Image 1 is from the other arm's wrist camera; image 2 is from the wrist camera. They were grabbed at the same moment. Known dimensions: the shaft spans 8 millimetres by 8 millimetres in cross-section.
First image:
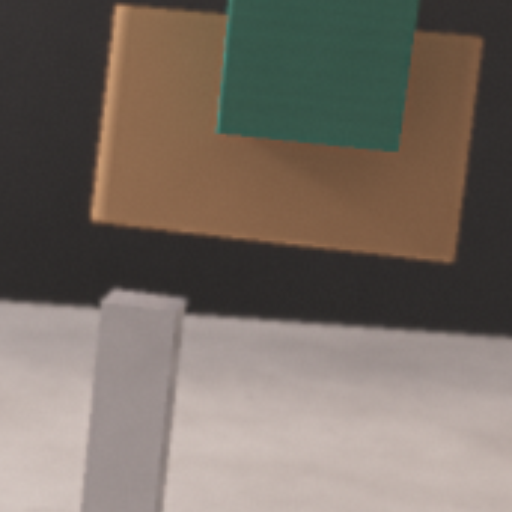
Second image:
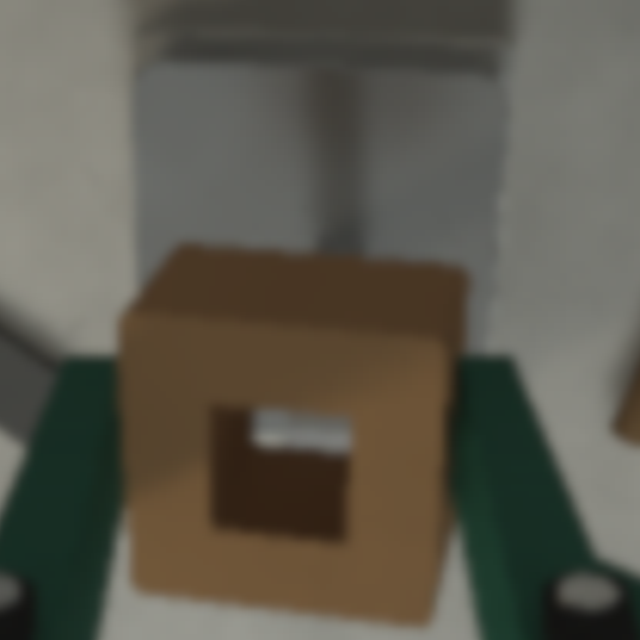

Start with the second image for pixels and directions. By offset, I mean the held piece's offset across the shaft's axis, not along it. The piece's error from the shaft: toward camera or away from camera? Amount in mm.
Toward camera, 13.3 mm.
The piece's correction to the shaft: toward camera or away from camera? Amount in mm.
Away from camera, 13.3 mm.
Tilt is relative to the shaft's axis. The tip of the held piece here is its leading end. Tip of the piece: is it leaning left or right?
Right.
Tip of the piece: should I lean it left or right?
Left.
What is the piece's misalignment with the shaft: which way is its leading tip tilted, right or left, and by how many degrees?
Right, 8.2 degrees
